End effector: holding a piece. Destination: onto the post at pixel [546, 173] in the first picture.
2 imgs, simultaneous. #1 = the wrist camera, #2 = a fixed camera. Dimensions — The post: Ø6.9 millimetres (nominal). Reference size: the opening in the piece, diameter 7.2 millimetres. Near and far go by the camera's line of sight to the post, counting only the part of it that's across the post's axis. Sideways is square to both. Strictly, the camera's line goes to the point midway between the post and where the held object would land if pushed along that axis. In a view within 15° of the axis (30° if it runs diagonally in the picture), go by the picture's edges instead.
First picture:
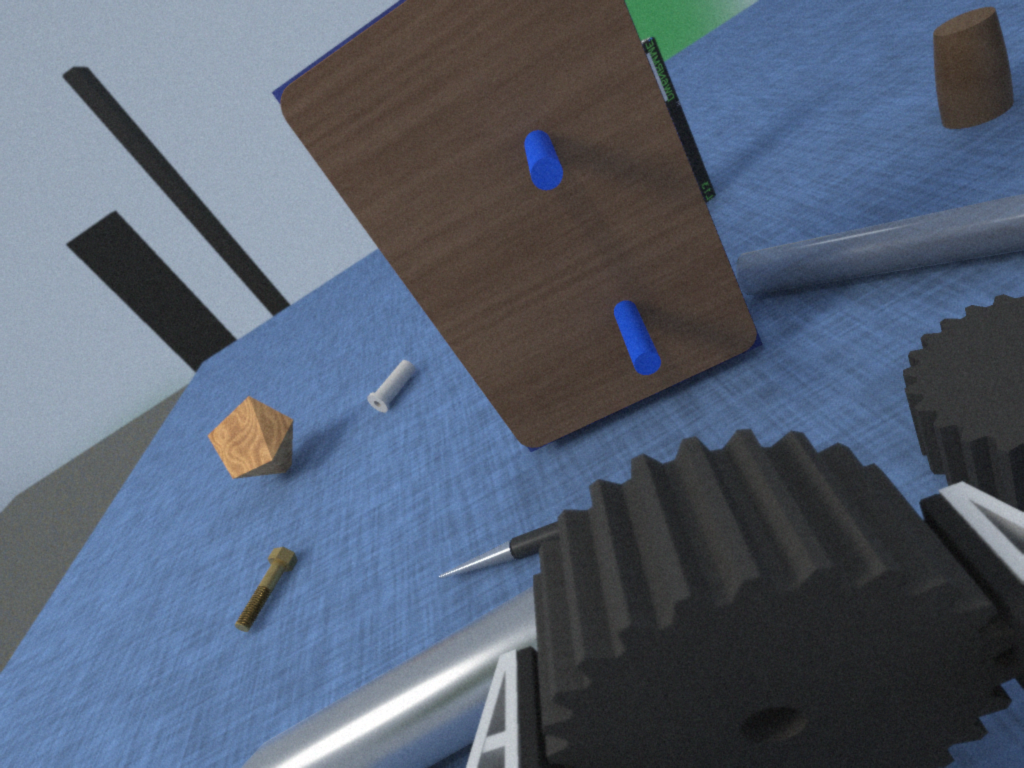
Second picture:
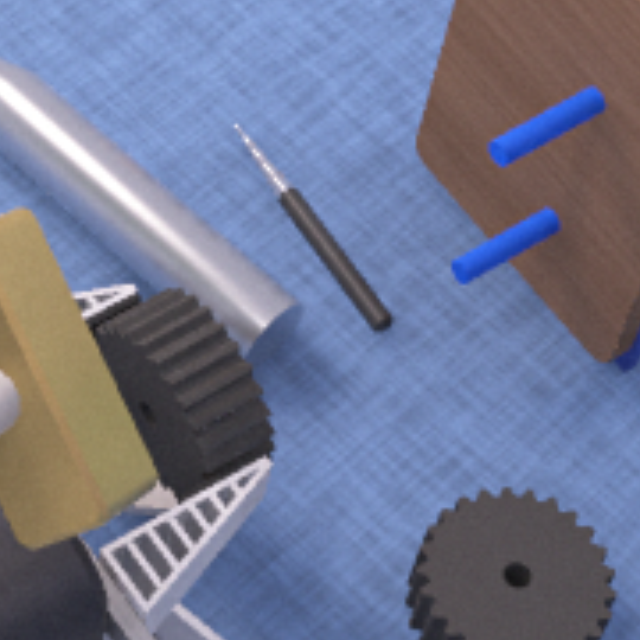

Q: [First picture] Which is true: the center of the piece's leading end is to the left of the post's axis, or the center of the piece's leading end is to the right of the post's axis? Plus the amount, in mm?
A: right, 3.7 mm

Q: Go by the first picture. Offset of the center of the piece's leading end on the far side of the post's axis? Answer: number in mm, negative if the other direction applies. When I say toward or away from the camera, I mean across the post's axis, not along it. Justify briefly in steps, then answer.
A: The first picture: leading end at (716, 576), post at (546, 173)
The second picture: leading end at (215, 377), post at (498, 154)
Let g be the gap along the axis, d the offset away from the first picture's camera, and s the offset to the right in the first picture
s ≈ 3.7 mm
In the first picture it looks 56.9 mm out along the axis: 0.24 g + 0.97 d - 0.05 s = 56.9
In the second picture it looks 87.5 mm out along the axis: 0.88 g + 0.46 d - 0.13 s = 87.5
Solving: g = 79.5 mm, d = 39.2 mm
So: 39.2

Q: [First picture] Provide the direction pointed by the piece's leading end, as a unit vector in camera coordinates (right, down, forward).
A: [-0.03, -0.53, 0.84]

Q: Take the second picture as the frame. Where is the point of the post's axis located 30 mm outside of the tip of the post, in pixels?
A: (401, 207)

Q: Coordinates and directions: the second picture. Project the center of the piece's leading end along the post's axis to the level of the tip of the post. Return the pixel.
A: (466, 235)

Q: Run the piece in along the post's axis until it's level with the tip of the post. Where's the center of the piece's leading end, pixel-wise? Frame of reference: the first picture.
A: (616, 317)

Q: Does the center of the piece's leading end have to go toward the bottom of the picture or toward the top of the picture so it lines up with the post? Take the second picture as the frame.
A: up

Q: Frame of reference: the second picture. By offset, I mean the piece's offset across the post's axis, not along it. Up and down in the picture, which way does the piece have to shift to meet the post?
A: Up
